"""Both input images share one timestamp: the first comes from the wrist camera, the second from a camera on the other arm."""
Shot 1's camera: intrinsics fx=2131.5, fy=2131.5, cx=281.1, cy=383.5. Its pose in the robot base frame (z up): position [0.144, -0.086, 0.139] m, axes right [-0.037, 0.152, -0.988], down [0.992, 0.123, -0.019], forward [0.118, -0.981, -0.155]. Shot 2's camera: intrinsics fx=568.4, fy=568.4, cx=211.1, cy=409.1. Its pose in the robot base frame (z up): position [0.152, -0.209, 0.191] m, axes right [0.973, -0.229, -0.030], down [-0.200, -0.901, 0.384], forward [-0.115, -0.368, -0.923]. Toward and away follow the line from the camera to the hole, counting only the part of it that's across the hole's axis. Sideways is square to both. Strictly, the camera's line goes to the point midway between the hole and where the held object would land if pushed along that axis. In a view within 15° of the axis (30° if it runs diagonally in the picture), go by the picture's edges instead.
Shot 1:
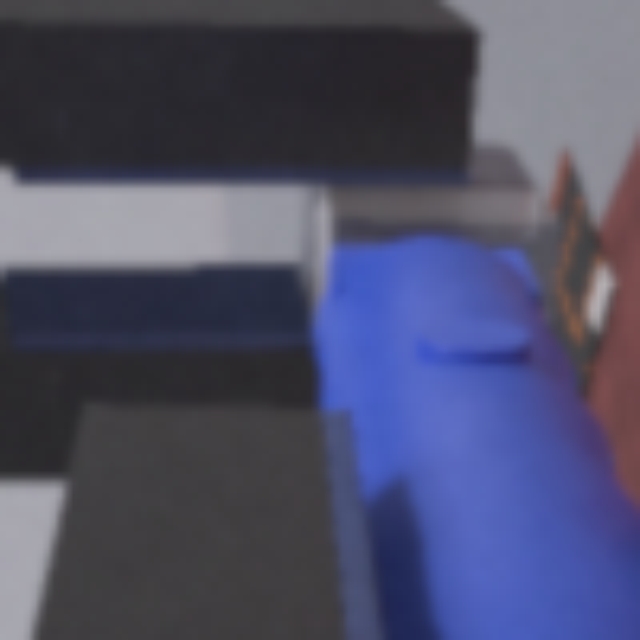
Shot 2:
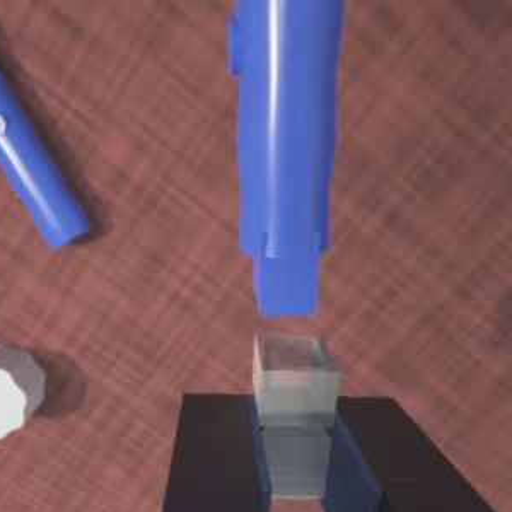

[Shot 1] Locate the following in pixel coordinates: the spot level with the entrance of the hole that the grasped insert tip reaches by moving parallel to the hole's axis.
(405,259)
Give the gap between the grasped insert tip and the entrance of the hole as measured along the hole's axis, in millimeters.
8.8
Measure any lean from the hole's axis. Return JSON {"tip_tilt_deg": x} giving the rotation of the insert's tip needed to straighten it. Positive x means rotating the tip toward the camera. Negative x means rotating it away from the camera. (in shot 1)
{"tip_tilt_deg": 4}
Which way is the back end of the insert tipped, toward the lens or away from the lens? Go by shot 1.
Toward the lens
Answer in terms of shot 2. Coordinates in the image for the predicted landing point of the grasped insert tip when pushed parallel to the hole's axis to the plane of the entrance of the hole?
(278,356)
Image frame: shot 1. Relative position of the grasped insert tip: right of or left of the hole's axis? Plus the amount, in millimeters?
1.3 mm left
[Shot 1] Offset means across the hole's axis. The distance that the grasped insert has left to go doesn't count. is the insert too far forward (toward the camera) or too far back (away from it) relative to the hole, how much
too far forward, 3.7 mm
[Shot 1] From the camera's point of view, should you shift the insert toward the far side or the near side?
The far side
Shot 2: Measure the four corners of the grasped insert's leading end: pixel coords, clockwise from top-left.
(254,289), (300,287), (313,314), (261,316)
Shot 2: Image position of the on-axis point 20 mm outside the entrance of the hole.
(305,218)
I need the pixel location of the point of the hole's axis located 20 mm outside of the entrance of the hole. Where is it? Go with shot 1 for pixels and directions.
(482,399)
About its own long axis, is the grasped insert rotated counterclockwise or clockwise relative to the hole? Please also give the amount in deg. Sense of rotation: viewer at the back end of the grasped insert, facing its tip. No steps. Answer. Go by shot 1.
2 deg counterclockwise
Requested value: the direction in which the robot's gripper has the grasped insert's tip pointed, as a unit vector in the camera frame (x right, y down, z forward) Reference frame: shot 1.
[-0.02, -0.31, 0.95]
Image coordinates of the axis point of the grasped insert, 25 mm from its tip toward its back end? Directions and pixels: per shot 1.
(455,417)
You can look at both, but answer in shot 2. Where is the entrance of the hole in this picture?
(294,350)
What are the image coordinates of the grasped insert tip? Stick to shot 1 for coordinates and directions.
(420,299)
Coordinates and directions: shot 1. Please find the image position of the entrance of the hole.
(440,297)
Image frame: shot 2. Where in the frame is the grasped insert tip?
(282,300)
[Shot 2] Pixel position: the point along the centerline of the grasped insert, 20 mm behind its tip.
(285,152)
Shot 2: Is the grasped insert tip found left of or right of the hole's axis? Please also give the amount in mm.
2.4 mm left
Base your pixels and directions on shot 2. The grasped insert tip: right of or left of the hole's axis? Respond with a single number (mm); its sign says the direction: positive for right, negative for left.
-2.4
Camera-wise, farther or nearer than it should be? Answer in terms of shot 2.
Nearer
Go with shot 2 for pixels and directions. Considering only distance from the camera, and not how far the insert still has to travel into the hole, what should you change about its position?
Move it farther from the camera
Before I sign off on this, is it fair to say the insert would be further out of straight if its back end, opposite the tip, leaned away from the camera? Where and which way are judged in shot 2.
No
